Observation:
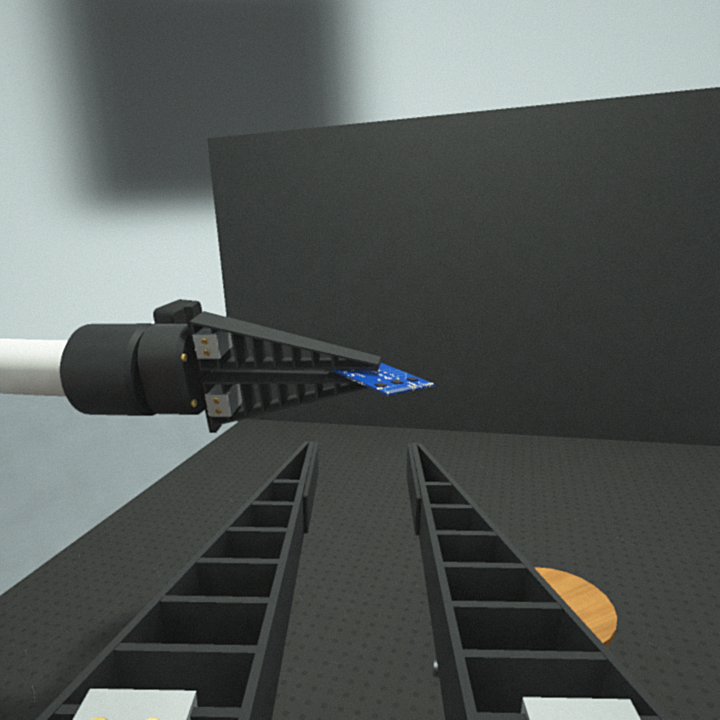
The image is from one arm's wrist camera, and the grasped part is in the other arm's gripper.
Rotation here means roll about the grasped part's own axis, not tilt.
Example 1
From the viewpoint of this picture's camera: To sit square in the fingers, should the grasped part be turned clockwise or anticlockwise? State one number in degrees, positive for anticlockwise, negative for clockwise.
12.3
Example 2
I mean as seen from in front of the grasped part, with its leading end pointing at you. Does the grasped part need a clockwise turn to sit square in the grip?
No
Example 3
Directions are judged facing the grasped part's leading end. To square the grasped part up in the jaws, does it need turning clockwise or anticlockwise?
Anticlockwise
